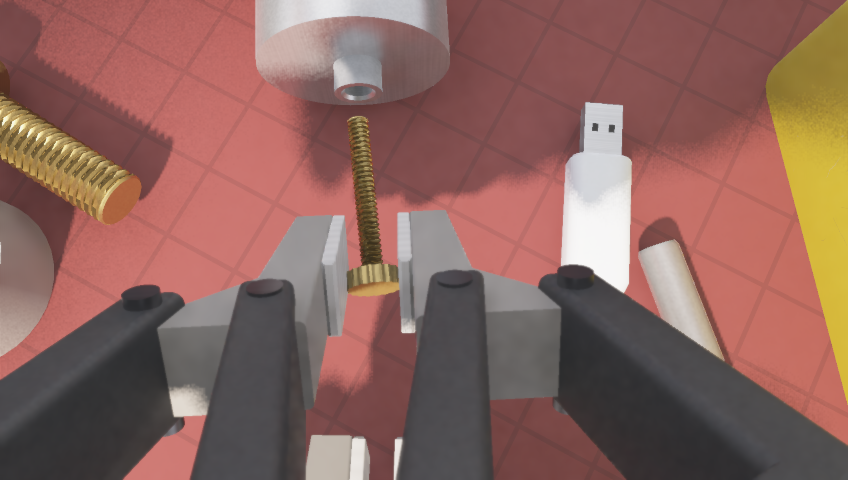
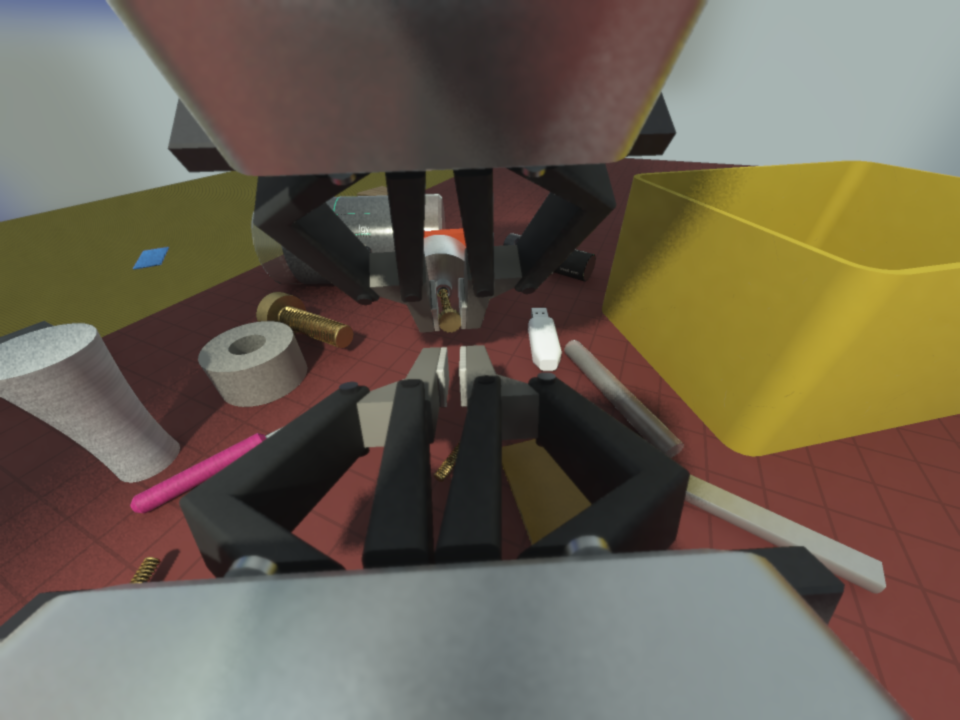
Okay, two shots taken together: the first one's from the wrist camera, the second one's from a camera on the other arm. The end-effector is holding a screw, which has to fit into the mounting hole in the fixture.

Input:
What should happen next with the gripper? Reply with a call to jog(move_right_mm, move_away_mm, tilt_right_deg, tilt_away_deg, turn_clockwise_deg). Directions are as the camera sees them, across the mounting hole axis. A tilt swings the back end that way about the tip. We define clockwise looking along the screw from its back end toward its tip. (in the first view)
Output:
jog(0.3, 3.8, -3, 6, 0)
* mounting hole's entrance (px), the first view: (358, 93)
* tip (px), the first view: (357, 120)
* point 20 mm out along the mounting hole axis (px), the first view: (361, 193)
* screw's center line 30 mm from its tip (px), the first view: (373, 276)
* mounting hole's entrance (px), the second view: (443, 292)
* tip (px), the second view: (443, 292)
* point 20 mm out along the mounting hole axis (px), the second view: (444, 313)
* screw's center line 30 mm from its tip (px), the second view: (449, 319)
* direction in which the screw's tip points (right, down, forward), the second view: [-0.18, -0.54, 0.82]
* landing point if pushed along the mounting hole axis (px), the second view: (442, 285)
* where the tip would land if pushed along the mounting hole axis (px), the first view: (356, 84)
